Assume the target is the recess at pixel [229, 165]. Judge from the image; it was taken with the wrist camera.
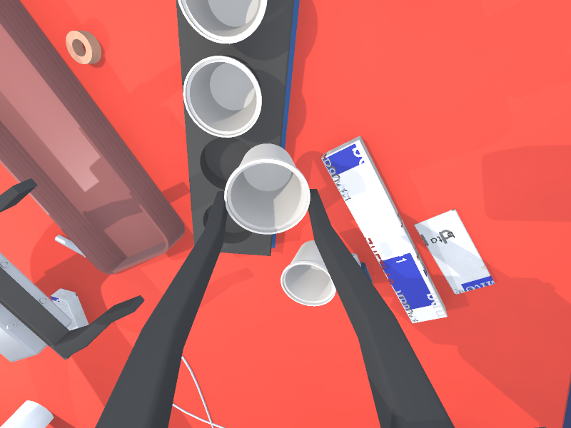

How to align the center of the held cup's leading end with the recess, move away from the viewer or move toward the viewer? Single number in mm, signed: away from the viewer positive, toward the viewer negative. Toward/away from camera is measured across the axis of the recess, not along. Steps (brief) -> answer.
Leading end at (267, 168), recess at (229, 165)
Gap along the axis ≈ 24.1 mm
Pushed straight in, it lands at (269, 152)
Its miss has a component of 23.8 px toward the viewer
Scale that way ≈ 1.58 px/mm
Offset = 23.8 / 1.58 = 15.1 mm
=> 15.1
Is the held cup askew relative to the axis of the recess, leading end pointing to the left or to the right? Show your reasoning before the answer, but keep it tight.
Leading end at (267, 168)
30 mm back along its center line: (267, 196)
If it were straight, that would be at (264, 196)
The difference has a component of 3.3 px to the right
At about 2.3 px/mm, that's 3.3 / 2.3 = 1.4 mm
Its rear end leans asin(1.4 / 30) = 3° that way, so its leading end points to the left
=> Left
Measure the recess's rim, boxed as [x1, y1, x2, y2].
[200, 136, 257, 190]
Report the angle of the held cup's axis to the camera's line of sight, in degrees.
23°
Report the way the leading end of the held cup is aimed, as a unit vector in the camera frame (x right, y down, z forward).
[-0.06, -0.53, 0.85]
